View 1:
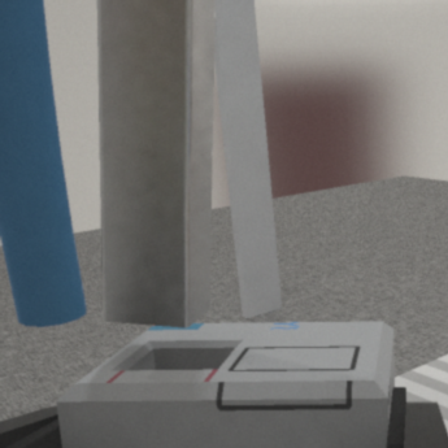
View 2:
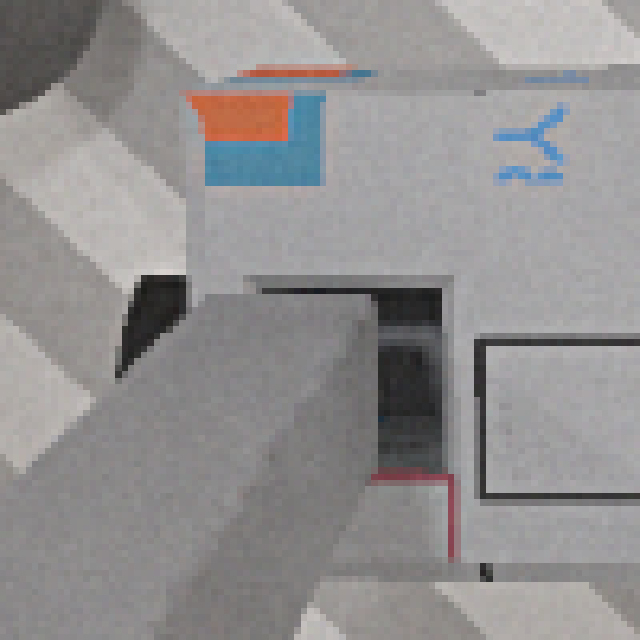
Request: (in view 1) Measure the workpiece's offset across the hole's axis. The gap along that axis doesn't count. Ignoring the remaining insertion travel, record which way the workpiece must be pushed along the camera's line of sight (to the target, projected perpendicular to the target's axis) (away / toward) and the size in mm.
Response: Toward, 2 mm
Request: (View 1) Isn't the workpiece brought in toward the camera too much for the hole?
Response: No
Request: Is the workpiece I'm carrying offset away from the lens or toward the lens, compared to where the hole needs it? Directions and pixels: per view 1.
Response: It's offset away from the lens.
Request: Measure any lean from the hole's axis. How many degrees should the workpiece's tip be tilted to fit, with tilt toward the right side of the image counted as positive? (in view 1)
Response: 5°
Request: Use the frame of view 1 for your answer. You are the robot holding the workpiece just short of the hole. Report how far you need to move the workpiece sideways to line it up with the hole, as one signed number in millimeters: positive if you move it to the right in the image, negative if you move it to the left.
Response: +2 mm
